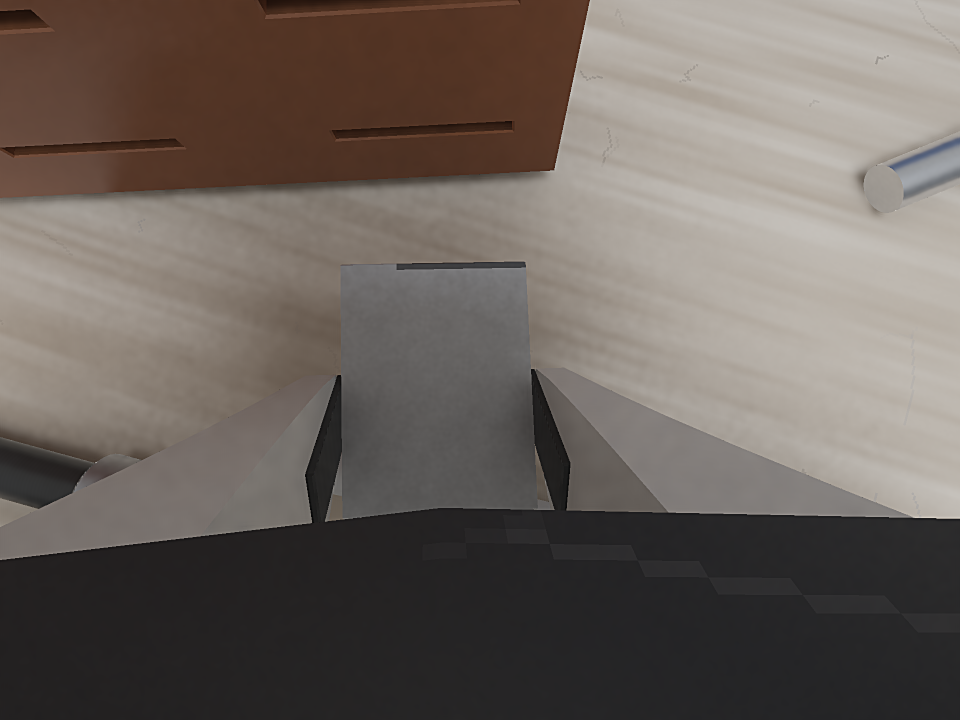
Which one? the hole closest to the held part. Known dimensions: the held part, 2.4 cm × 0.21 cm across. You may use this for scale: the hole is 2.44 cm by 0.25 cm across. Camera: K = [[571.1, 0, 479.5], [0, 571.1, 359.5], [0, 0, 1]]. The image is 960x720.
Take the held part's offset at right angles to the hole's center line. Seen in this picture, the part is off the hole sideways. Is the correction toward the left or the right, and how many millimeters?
Toward the left, 1 mm
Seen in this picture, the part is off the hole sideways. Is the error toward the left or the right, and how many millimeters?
Toward the right, 1 mm
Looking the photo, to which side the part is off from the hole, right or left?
Right
